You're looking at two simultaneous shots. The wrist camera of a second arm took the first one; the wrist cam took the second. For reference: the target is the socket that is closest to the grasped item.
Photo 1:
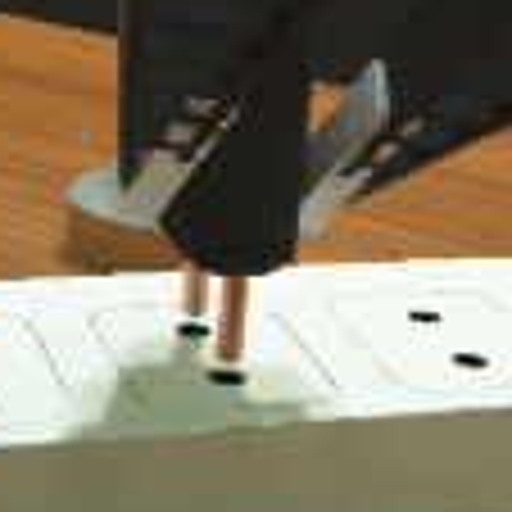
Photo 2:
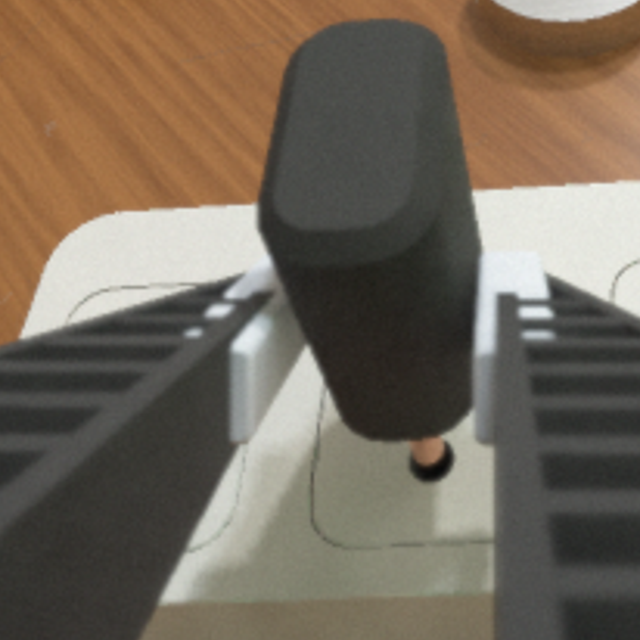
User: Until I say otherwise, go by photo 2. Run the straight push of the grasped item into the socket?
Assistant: Yes. It's lined up and straight, so push it straight in.
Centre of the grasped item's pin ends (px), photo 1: x=211, y=335
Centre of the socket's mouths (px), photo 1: x=209, y=352
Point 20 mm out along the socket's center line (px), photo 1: x=218, y=238
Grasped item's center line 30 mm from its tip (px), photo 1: x=225, y=160
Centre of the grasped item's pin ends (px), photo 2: x=431, y=383
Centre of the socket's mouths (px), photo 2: x=434, y=393
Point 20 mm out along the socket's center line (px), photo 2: x=413, y=322
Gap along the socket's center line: 3.0 mm
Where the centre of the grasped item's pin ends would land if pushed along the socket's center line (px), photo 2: x=434, y=393
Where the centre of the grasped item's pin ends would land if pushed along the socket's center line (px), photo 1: x=209, y=352
